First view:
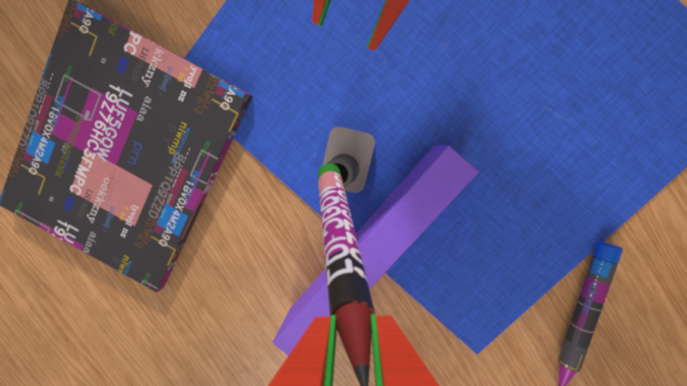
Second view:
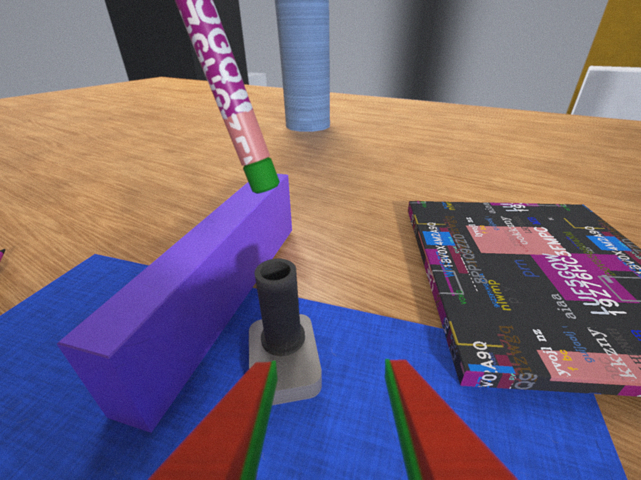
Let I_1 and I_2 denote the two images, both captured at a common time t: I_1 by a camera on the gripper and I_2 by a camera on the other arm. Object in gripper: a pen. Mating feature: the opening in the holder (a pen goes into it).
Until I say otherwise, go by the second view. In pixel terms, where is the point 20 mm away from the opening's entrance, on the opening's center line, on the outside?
(270, 230)

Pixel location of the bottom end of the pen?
(267, 189)

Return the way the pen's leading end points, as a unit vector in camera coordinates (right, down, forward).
[0.31, 0.89, 0.35]

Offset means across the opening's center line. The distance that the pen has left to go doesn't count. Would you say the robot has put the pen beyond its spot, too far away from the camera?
No

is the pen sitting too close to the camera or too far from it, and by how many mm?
too close to the camera, 3.9 mm

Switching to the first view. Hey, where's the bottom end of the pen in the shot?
(328, 173)

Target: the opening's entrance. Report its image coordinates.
(337, 174)

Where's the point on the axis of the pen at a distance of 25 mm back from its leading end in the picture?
(332, 197)

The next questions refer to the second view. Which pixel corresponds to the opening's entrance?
(275, 270)

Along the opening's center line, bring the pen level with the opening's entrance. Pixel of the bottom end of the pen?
(276, 276)

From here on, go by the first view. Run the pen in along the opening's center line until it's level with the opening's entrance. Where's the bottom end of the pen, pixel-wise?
(338, 167)

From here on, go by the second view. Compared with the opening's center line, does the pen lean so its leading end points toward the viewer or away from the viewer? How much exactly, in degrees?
15° toward

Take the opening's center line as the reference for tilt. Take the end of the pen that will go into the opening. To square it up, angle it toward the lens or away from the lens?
Away from the lens

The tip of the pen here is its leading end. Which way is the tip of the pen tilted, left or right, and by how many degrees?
Right, 15 degrees

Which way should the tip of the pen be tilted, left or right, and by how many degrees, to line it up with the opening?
Left, 15 degrees

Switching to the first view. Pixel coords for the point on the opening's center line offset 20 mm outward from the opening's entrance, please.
(332, 177)

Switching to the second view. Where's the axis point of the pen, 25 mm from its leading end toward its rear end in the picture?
(239, 117)
